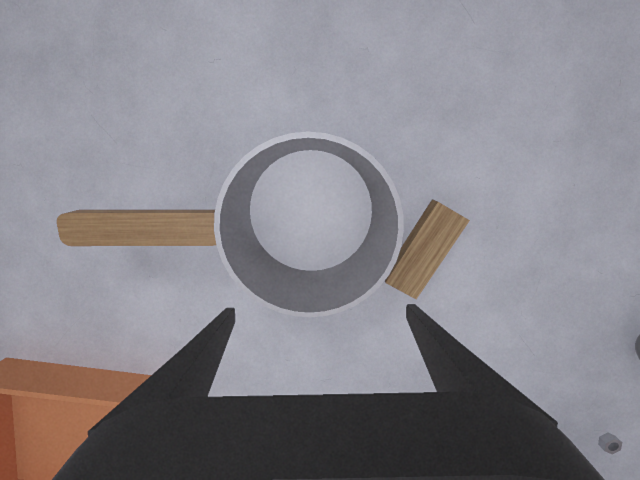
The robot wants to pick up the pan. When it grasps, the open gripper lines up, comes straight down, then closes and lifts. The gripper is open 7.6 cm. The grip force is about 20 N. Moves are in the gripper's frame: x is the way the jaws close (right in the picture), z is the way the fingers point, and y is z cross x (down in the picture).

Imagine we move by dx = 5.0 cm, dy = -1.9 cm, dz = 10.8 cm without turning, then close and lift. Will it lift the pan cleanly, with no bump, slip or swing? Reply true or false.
true
